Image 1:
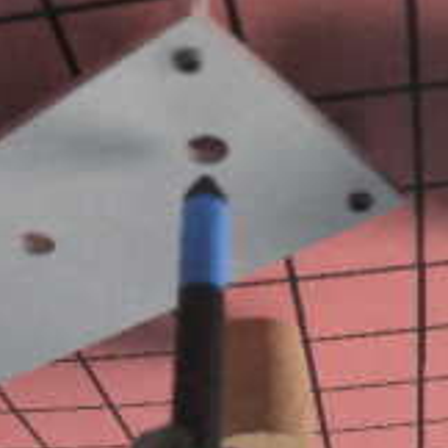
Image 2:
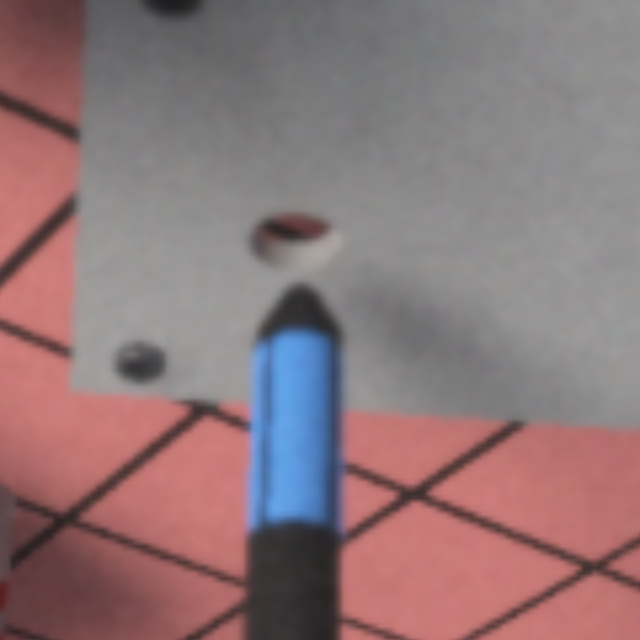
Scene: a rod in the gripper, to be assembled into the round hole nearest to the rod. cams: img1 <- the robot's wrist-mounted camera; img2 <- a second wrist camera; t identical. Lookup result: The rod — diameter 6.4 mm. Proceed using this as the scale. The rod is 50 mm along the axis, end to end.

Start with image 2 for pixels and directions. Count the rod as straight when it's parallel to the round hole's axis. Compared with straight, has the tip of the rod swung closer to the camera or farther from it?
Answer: closer
